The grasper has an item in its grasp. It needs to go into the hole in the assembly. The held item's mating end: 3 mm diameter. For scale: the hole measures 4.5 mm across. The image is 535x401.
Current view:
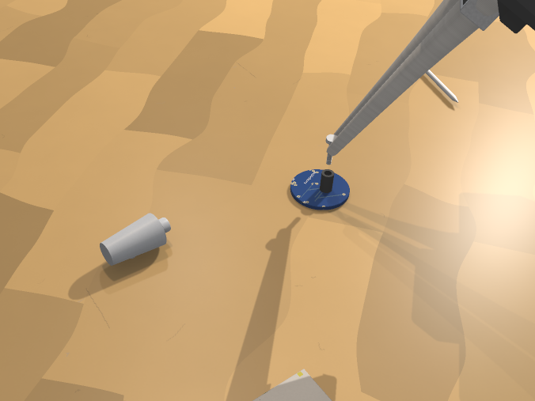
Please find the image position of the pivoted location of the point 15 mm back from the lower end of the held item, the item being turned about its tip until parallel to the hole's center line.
(331, 142)
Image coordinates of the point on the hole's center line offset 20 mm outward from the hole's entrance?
(331, 145)
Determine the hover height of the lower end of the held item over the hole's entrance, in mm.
6 mm
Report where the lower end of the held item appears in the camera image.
(328, 163)
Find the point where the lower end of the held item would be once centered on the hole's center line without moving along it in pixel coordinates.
(329, 164)
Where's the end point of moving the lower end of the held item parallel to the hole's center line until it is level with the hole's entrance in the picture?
(327, 171)
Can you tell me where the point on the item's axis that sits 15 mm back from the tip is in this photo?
(331, 143)
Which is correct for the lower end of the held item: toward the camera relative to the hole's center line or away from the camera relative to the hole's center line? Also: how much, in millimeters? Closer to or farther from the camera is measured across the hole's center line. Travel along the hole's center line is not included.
Away, 1 mm
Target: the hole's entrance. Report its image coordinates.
(327, 173)
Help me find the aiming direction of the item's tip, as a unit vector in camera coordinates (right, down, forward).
[-0.06, 0.70, 0.71]
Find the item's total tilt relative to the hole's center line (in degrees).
2 deg
